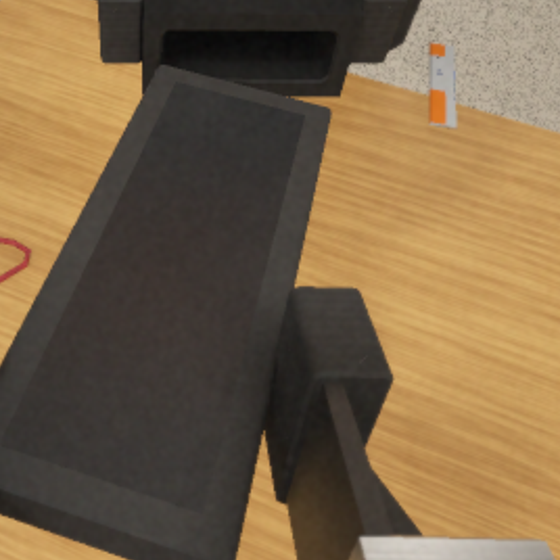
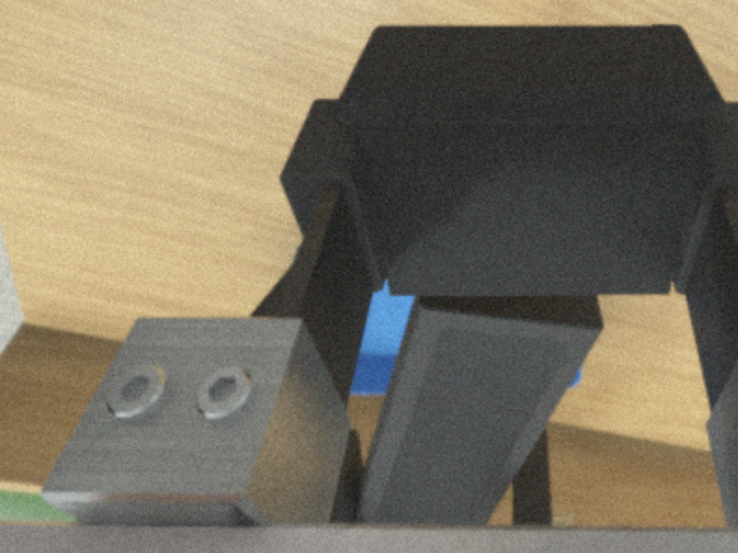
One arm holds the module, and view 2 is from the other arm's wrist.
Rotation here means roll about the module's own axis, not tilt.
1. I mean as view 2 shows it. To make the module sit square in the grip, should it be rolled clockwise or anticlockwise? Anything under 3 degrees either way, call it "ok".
clockwise
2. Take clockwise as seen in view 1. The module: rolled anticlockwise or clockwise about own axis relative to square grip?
clockwise
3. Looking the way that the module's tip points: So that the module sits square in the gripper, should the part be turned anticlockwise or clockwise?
anticlockwise
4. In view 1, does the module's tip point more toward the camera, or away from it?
away
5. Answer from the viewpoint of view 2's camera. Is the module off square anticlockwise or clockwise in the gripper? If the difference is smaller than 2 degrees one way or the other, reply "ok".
anticlockwise
